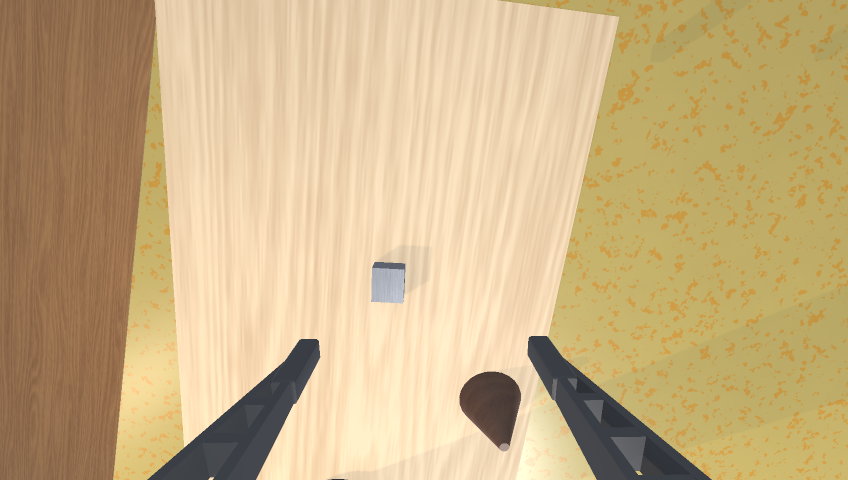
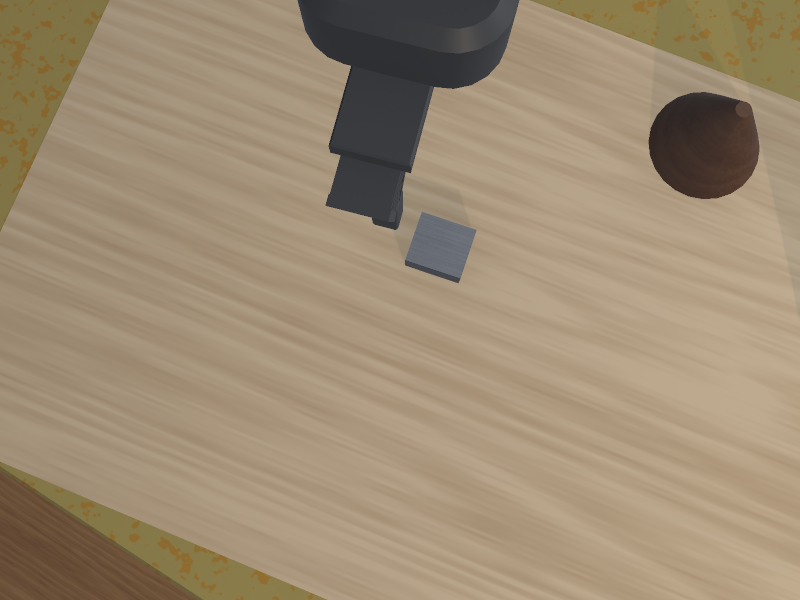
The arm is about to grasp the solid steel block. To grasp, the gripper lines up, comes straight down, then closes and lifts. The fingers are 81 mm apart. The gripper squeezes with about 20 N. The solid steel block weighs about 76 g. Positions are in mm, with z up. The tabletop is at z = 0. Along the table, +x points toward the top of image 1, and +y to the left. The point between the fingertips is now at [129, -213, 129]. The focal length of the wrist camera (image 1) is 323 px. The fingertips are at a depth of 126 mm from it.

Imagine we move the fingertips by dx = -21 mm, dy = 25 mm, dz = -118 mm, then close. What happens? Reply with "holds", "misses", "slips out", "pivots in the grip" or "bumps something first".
holds
